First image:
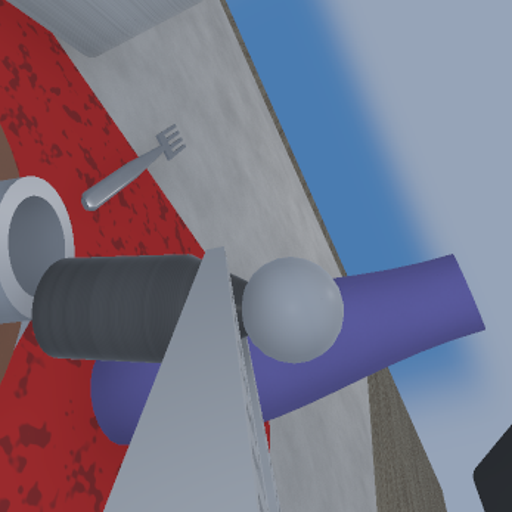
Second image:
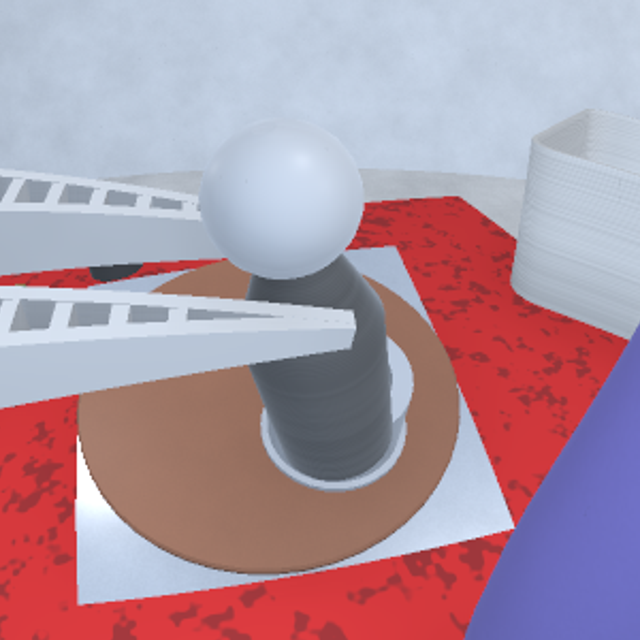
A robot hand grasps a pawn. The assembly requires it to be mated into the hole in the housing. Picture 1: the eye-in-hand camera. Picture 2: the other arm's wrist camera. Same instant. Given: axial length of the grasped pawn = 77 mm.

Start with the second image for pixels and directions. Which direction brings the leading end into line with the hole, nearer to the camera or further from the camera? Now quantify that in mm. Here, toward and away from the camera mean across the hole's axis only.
19 mm further

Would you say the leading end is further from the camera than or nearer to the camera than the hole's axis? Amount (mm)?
19 mm nearer

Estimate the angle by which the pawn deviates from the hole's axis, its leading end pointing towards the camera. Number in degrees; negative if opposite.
-2

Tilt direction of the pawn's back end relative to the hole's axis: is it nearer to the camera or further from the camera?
Nearer

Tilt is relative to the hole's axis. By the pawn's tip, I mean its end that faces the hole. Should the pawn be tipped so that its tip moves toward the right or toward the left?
Its tip should move toward the left.

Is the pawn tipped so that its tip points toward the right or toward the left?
Its tip points toward the right.

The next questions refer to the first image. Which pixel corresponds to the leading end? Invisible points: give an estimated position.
(64, 306)

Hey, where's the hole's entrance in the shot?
(39, 245)

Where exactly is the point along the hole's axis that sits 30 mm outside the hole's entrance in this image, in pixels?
(142, 231)

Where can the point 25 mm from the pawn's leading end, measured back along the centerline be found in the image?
(142, 307)

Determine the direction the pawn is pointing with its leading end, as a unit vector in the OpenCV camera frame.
[-0.94, 0.09, 0.34]

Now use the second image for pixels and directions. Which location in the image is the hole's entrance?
(339, 374)

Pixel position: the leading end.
(335, 430)

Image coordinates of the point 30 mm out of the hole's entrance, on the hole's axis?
(348, 290)

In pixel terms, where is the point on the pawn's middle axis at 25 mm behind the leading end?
(320, 365)

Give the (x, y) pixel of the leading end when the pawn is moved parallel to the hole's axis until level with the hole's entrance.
(335, 436)

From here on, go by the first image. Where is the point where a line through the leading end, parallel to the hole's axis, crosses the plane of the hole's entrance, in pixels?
(56, 307)
